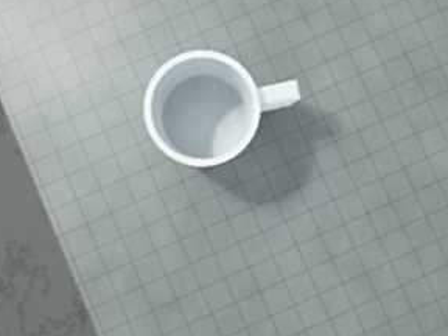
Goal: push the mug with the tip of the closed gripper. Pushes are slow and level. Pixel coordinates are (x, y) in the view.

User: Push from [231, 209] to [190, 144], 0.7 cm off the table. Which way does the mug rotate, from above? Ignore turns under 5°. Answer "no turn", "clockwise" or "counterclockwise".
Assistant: clockwise
